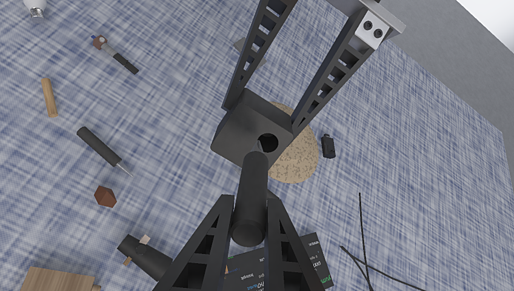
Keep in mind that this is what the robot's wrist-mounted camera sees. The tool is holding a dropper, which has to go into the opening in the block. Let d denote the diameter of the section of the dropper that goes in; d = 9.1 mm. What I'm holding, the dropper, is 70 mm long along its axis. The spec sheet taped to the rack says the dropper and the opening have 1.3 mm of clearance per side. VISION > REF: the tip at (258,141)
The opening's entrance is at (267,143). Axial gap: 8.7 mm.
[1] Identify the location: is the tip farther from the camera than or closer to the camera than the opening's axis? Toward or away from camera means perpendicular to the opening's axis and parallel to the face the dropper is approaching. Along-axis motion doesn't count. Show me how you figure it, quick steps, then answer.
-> Tip at (258,141), opening at (267,143)
Gap along the axis ≈ 8.7 mm
Pushed straight in, it lands at (258,134)
Its miss has a component of 7.9 px closer to the camera
Scale that way ≈ 1.7 px/mm
Offset = 7.9 / 1.7 = 4.6 mm
Final answer: closer
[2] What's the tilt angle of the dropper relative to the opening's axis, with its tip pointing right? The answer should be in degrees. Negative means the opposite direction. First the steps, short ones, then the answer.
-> Tip at (258,141)
50 mm back along its center line: (251,198)
If it were straight, that would be at (254,199)
The difference has a component of 2.4 px left
At about 2.69 px/mm, that's 2.4 / 2.69 = 0.9 mm
Its tail end leans asin(0.9 / 50) = 1° that way, so its tip points right
Final answer: 1
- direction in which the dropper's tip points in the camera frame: [0.07, -0.44, 0.90]
